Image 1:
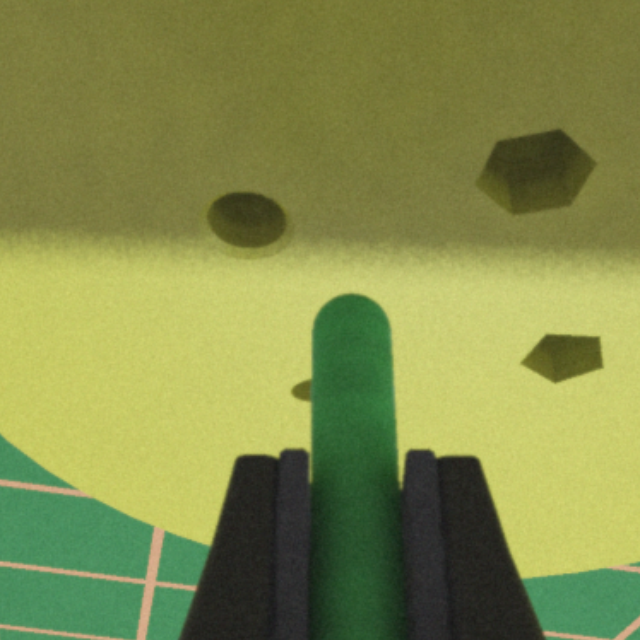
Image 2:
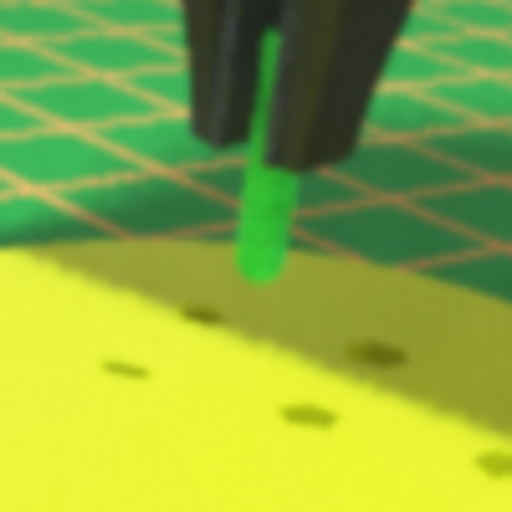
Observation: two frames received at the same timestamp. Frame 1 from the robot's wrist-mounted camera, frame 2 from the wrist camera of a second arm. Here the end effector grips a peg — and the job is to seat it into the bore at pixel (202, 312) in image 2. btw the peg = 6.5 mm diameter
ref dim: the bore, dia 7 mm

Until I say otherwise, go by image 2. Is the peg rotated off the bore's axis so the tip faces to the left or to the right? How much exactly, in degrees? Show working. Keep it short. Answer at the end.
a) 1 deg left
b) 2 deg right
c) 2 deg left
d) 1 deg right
Tip at [256, 281]
10 mm back along its center line: [267, 207]
If it were straight, that would be at [265, 206]
The difference has a component of 2.4 px to the right
At about 7.8 px/mm, that's 2.4 / 7.8 = 0.3 mm
Its rear end leans asin(0.3 / 10) = 2° that way, so its tip points to the left
Answer: c
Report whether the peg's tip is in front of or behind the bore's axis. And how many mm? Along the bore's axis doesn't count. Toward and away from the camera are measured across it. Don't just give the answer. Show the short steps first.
Image 2: tip at [256, 281], bore at [202, 312]
Image 1: tip at [350, 303], bore at [246, 226]
Let g be the gap along the axis, d the offset away from image 2's camera, and s the offset to the right in image 2
s ≈ 6.8 mm
In image 2 it looks 4.7 mm out along the axis: 0.94 g + 0.34 d = 4.7
In image 1 it looks 5.2 mm out along the axis: 0.71 g - 0.5 d - 0.49 s = 5.2
Solving: g = 7.4 mm, d = -6.6 mm
Answer: 6.6 mm in front
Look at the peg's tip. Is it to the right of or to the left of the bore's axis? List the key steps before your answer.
Tip at [256, 281], bore at [202, 312]
Gap along the axis ≈ 7.4 mm
Pushed straight in, it lands at [250, 335]
Its miss has a component of 50.7 px to the right
Scale that way ≈ 7.48 px/mm
Offset = 50.7 / 7.48 = 6.8 mm
Answer: Right
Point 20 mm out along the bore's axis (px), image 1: [223, 416]
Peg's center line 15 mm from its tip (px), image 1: [354, 456]
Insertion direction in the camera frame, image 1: [0.05, -0.78, 0.62]
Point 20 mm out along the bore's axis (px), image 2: [216, 166]
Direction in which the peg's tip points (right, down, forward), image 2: [-0.12, 0.84, 0.53]
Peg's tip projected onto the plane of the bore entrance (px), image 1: [352, 239]
